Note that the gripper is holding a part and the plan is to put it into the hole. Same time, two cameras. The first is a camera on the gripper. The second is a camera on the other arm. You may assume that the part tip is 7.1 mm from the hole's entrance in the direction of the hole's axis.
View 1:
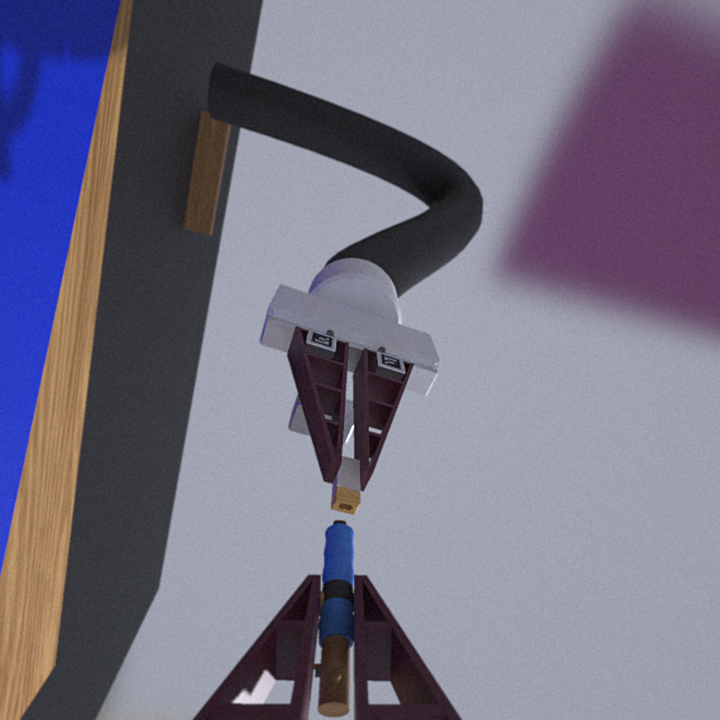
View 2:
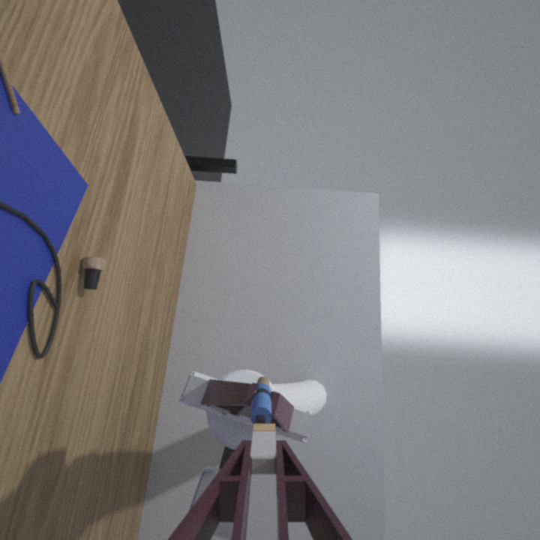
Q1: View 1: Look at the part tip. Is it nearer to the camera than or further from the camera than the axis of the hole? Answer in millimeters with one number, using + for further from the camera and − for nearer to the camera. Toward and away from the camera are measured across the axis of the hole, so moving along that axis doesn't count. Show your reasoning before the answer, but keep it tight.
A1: View 1: tip at (339, 522), hole at (345, 507)
View 2: tip at (260, 422), hole at (264, 430)
Let g be the gap along the axis, d the offset away from view 1's camera, and s the offset to the right in view 1
s ≈ -1.8 mm
In view 1 it looks 5.1 mm out along the axis: 0.75 g + 0.66 d = 5.1
In view 2 it looks 3.5 mm out along the axis: 0.47 g + 0.85 d - 0.24 s = 3.5
Solving: g = 7.1 mm, d = -0.3 mm
=> -0.3
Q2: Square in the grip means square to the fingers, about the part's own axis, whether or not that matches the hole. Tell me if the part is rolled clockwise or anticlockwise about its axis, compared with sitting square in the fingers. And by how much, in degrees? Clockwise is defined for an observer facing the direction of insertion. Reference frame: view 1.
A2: Clockwise, 4°
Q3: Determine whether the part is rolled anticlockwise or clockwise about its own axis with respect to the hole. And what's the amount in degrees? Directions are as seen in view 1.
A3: Anticlockwise, 14°
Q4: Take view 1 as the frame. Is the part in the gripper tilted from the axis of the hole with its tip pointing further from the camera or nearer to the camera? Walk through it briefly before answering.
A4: Tip at (339, 522)
50 mm back along its center line: (334, 685)
If it were straight, that would be at (332, 688)
The difference has a component of 3.0 px nearer to the camera
At about 1.94 px/mm, that's 3.0 / 1.94 = 1.5 mm
Its tail end leans asin(1.5 / 50) = 2° that way, so its tip points further from the camera
=> Further
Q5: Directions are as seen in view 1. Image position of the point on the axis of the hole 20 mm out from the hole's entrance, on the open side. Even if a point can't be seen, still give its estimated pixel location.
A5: (344, 555)
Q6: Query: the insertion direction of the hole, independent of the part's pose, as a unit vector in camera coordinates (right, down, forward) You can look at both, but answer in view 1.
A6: [-0.01, -0.48, 0.88]
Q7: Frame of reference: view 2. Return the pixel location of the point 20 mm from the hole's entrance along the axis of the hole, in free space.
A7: (265, 409)
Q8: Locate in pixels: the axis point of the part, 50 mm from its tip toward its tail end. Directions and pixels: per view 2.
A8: (263, 384)
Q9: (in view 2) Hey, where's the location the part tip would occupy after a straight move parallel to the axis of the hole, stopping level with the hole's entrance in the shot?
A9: (260, 430)
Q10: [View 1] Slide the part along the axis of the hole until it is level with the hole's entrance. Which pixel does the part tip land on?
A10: (340, 506)
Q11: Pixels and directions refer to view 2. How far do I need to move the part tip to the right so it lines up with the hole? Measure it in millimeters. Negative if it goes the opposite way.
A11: +1.9
